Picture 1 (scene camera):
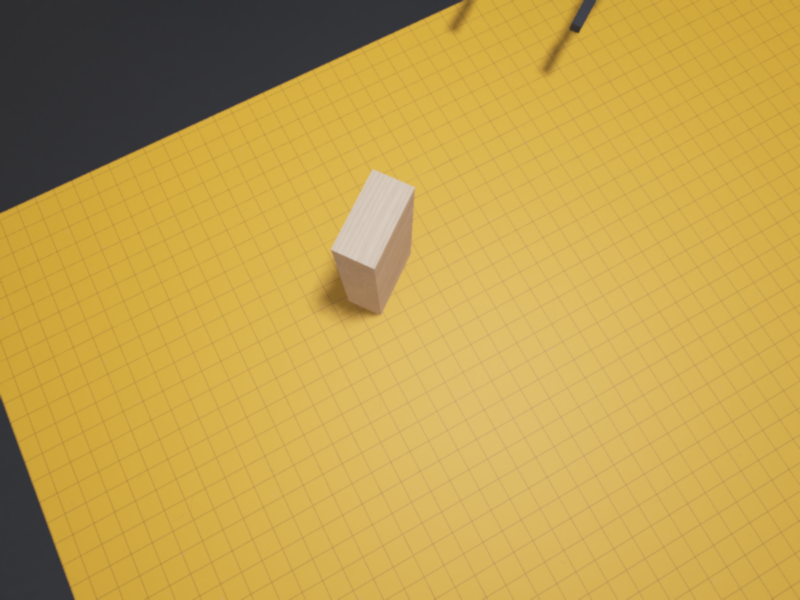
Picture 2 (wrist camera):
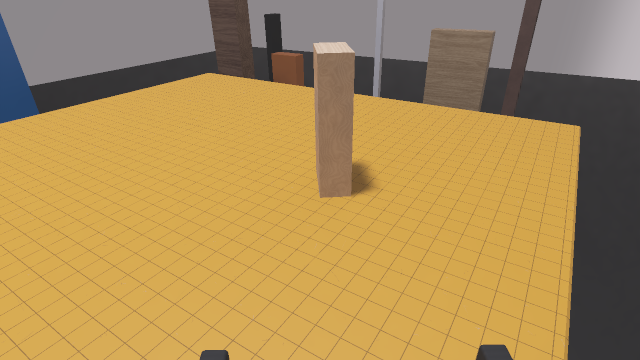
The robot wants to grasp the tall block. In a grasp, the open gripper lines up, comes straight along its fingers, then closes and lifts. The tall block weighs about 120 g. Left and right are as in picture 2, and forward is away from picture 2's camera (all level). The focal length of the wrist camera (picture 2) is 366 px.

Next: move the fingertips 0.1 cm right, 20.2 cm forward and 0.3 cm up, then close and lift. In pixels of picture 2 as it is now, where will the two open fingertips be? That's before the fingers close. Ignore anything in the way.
[284, 132] and [384, 130]

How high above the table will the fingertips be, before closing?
6.6 cm

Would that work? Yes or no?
No

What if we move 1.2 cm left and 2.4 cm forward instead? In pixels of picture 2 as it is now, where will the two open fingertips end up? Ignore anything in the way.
[212, 301] and [422, 297]

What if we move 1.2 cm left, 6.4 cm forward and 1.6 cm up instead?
[228, 210] and [405, 207]
